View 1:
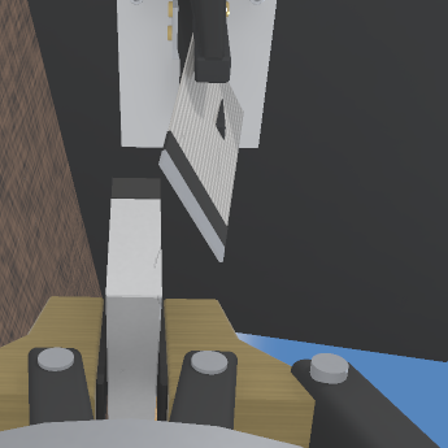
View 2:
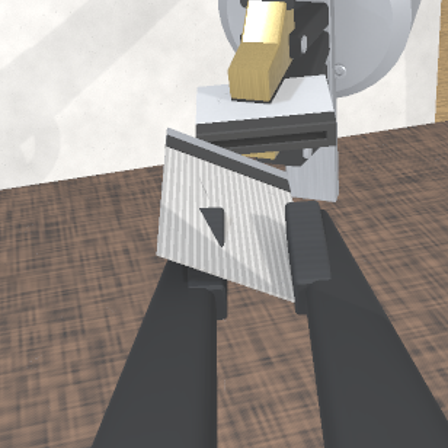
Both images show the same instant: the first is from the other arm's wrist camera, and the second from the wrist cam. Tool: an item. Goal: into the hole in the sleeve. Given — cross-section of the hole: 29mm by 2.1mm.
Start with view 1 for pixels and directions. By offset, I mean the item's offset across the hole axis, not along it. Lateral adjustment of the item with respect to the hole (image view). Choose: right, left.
Left

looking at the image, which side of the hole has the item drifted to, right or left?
right

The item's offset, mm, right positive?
10.5 mm

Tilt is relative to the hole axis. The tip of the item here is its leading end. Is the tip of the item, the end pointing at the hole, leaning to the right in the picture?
No

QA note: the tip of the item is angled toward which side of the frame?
Left

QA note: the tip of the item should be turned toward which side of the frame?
Right

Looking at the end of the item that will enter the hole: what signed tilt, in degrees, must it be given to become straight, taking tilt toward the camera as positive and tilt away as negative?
2°

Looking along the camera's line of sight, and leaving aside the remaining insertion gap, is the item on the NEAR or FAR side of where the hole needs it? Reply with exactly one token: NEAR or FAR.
FAR
